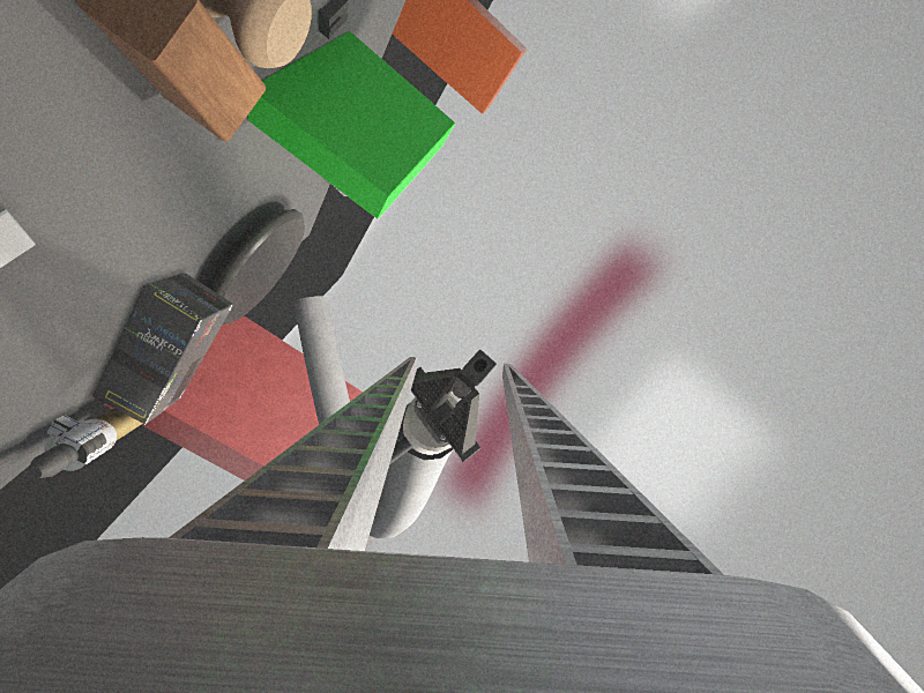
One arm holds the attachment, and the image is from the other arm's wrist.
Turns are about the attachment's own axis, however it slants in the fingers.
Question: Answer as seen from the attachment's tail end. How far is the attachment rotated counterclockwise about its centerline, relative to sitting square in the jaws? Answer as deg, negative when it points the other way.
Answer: -11
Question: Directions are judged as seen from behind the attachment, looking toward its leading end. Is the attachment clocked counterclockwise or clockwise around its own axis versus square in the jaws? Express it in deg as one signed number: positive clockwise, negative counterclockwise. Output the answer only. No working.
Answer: 11
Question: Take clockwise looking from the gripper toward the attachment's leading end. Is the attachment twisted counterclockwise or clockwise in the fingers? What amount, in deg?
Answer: Clockwise, 11°
